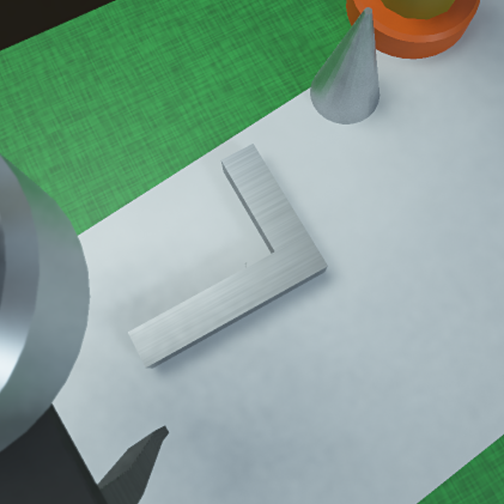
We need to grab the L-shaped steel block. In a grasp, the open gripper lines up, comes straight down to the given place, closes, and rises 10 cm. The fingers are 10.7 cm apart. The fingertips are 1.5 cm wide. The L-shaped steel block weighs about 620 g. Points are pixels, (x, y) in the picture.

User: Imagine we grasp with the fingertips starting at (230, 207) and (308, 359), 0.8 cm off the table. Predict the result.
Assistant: It's held firmly, and lifts cleanly.
